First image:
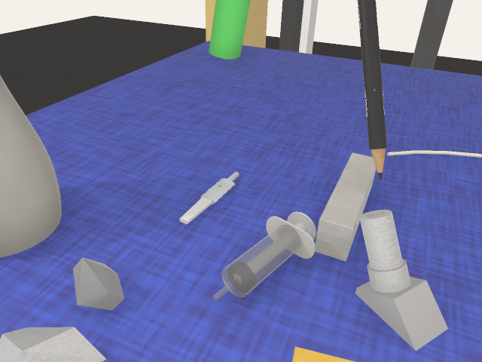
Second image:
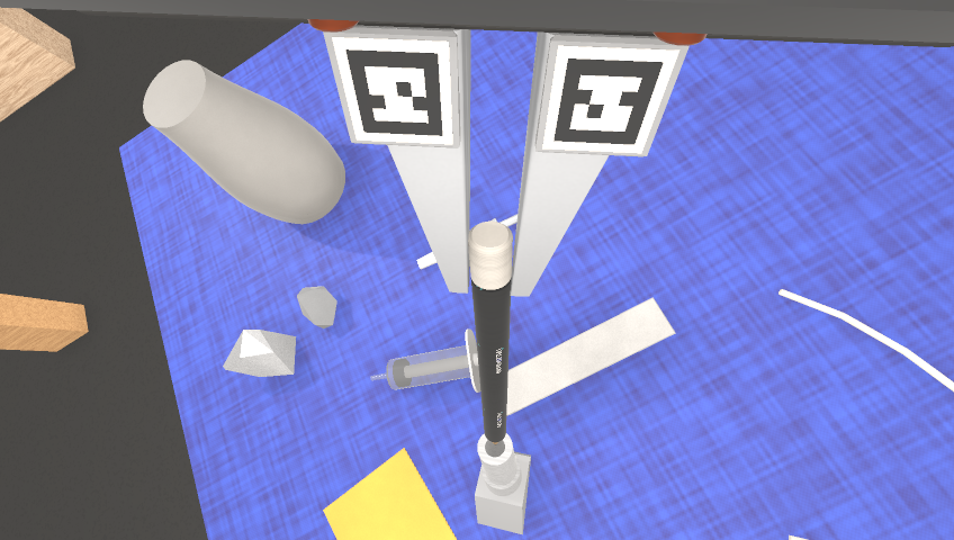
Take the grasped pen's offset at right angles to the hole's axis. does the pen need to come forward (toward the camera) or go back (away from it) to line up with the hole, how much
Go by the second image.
back, 7.2 mm
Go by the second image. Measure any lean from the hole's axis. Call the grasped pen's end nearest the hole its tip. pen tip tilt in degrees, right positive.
-4
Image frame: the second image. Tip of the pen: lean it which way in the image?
Right
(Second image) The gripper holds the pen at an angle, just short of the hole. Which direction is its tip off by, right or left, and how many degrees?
Left, 4 degrees
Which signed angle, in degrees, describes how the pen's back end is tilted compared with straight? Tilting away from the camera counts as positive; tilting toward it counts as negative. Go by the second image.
-6°
